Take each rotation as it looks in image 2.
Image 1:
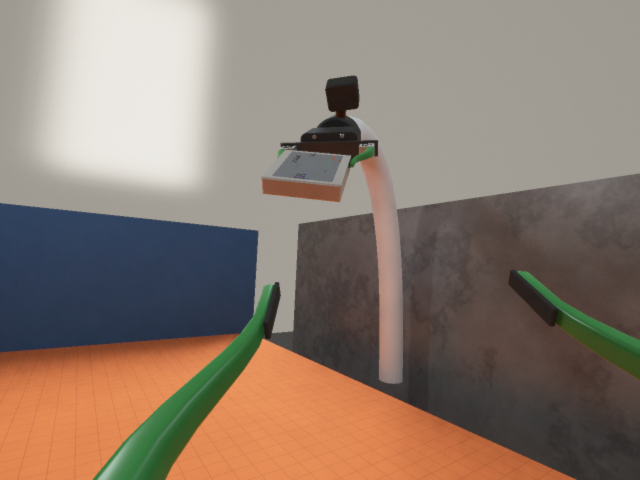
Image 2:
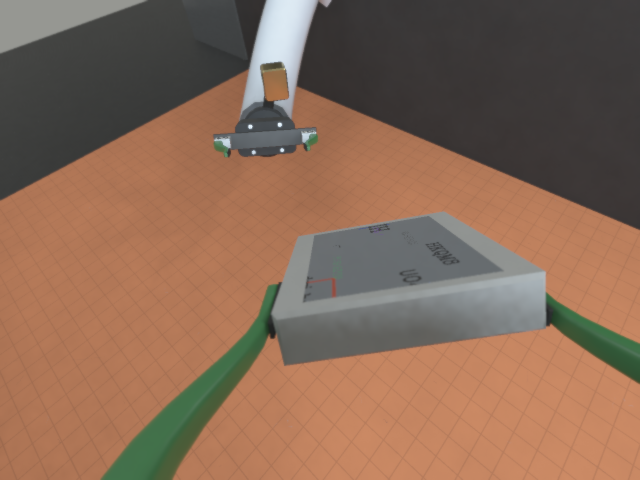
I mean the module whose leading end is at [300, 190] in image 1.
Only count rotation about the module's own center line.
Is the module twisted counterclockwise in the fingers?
Yes
